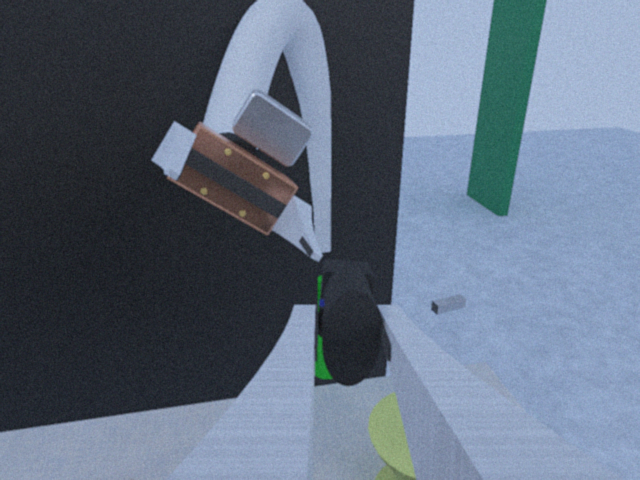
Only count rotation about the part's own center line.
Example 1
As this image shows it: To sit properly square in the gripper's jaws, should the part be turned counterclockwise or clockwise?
counterclockwise

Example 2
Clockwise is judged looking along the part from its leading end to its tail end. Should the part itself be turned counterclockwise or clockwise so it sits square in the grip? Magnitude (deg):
4° clockwise
